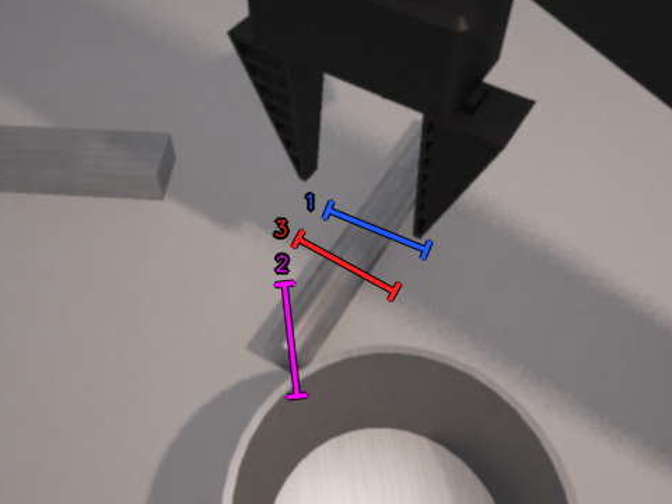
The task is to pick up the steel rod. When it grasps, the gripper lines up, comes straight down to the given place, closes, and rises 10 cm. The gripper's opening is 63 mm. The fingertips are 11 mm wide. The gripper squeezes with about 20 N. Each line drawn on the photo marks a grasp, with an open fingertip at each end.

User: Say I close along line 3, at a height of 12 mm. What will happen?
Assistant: It swings in the fingers, since they grip too far from its center of mass.
